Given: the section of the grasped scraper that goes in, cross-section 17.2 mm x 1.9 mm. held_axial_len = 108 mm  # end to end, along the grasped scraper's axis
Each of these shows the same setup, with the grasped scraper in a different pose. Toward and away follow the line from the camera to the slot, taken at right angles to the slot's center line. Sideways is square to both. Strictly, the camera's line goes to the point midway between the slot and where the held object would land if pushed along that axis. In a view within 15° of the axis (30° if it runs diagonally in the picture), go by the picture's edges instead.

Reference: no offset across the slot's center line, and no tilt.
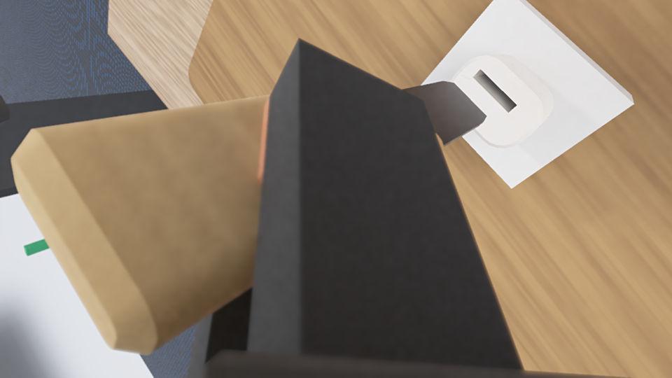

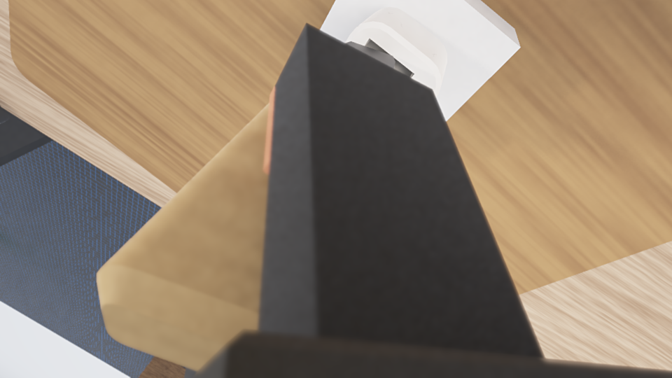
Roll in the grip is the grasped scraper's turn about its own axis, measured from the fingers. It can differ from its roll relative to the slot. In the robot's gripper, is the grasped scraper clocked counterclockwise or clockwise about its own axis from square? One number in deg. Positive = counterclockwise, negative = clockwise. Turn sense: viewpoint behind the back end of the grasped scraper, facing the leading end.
16
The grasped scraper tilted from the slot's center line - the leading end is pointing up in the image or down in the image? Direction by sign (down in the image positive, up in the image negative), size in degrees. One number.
3
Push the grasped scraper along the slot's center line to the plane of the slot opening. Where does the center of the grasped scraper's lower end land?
(373, 47)

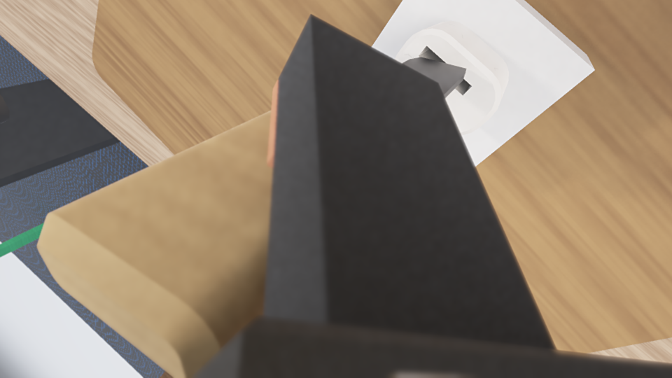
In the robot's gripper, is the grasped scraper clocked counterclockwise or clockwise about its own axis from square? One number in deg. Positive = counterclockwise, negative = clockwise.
26
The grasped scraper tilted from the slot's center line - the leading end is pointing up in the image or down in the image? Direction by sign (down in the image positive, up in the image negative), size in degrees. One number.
-1
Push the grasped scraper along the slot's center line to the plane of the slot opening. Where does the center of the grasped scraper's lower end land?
(443, 63)

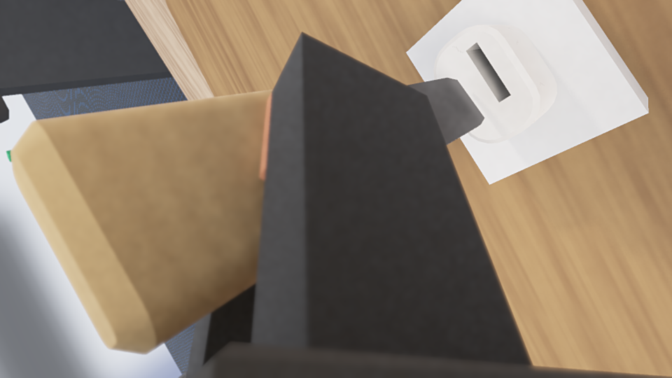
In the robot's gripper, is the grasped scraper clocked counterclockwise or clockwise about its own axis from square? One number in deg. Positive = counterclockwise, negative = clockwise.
-8
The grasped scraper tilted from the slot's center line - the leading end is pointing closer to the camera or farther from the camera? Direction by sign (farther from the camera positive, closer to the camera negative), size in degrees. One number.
3
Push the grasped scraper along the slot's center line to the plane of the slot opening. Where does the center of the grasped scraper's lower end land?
(474, 97)

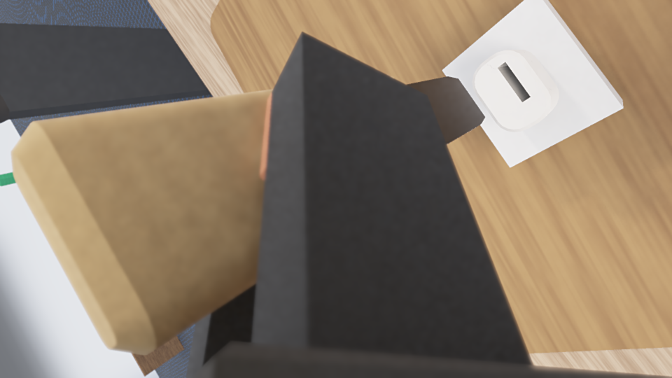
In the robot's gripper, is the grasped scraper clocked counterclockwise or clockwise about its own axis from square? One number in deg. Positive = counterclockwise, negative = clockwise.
-9
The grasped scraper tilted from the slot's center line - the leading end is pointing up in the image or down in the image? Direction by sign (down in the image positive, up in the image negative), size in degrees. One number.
0
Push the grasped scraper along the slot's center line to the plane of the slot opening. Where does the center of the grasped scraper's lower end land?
(514, 82)

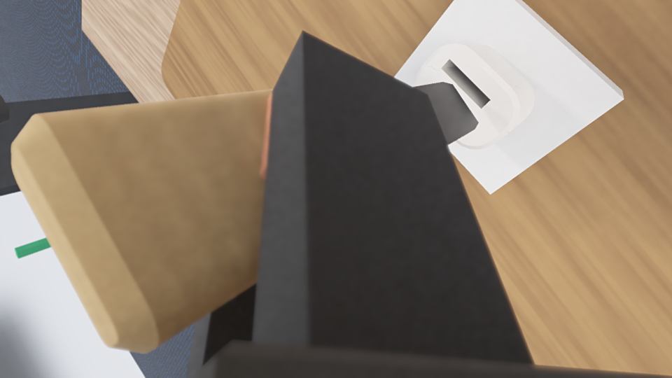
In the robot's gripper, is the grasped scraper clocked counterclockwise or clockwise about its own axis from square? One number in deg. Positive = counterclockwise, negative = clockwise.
-10
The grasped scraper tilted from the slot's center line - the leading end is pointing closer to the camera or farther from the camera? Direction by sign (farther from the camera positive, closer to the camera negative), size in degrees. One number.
1
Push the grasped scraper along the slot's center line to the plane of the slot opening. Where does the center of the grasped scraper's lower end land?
(471, 101)

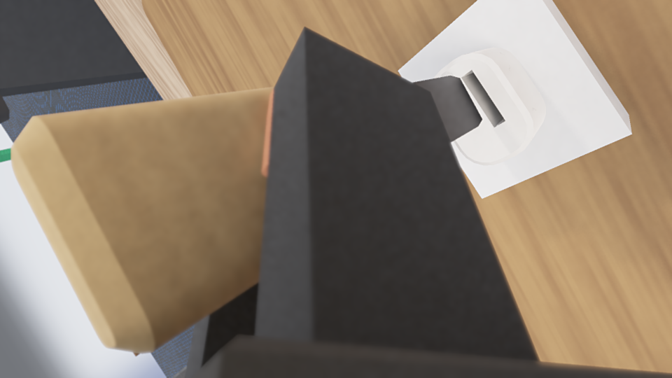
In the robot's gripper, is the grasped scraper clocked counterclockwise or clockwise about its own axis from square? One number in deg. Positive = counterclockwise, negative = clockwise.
-15
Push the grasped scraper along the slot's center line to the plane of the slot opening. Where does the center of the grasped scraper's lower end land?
(473, 97)

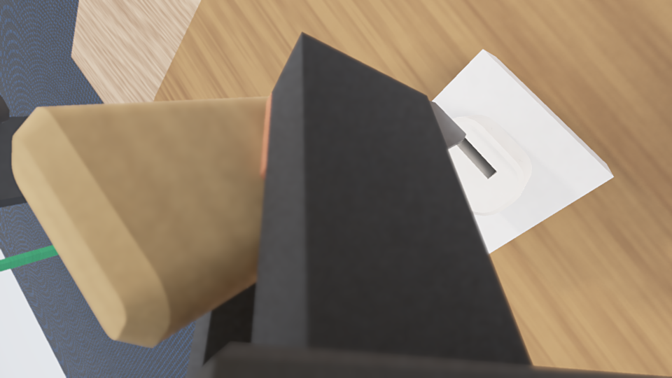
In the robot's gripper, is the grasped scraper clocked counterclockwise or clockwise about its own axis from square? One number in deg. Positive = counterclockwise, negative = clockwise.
1
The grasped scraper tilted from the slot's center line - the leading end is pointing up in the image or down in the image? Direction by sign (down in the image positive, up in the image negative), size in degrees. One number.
-2
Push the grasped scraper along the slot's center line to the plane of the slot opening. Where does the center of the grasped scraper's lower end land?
(457, 117)
